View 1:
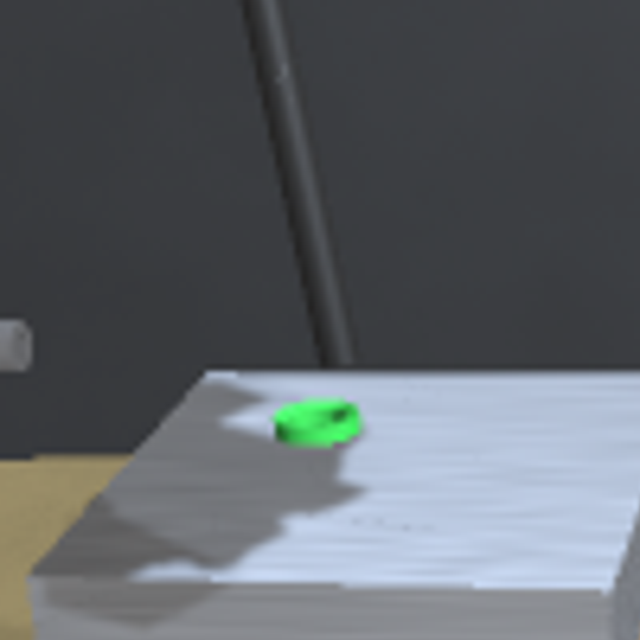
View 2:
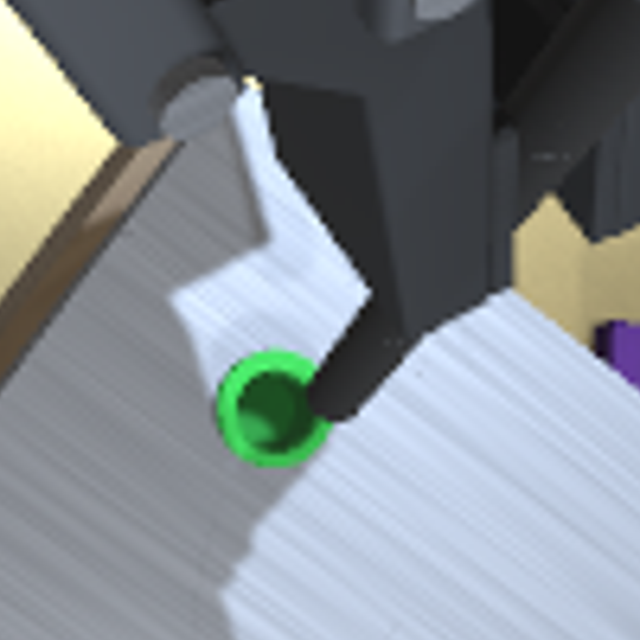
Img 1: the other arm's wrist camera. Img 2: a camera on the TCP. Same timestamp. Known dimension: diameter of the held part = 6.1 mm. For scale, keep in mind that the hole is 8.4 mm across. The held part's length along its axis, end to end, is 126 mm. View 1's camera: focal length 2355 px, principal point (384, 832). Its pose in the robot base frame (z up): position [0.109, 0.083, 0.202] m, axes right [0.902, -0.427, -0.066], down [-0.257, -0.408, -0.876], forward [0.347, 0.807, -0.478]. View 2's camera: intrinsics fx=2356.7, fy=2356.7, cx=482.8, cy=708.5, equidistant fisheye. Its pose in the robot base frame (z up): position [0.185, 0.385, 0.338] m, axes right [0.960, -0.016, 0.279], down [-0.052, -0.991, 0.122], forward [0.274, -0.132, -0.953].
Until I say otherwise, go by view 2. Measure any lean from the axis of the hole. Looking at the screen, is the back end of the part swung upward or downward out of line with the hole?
upward
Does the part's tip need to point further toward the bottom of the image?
No
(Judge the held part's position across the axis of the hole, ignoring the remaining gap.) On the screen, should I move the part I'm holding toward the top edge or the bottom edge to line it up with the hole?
bottom
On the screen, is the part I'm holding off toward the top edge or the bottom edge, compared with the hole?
top
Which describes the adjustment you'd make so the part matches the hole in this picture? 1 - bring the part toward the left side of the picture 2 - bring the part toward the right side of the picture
1
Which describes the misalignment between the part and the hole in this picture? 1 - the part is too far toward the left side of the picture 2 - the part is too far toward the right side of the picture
2
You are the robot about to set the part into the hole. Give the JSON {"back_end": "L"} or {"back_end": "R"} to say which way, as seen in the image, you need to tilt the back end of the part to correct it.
{"back_end": "R"}
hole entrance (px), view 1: (316, 413)
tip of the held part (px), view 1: (340, 363)
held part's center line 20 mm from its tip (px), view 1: (310, 223)
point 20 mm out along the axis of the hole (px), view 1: (305, 276)
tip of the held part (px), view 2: (334, 394)
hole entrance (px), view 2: (276, 408)
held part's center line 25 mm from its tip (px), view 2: (372, 346)
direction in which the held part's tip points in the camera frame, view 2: [-0.20, 0.05, 0.98]
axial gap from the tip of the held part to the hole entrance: 6.2 mm
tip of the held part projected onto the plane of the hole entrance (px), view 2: (322, 395)
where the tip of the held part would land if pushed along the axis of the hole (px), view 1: (343, 404)
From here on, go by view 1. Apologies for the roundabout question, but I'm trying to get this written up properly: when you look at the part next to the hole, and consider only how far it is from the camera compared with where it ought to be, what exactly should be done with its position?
Move it closer to the camera
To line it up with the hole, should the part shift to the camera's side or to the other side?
the camera's side
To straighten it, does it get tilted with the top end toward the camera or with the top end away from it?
Top toward
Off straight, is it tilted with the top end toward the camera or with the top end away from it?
Top away
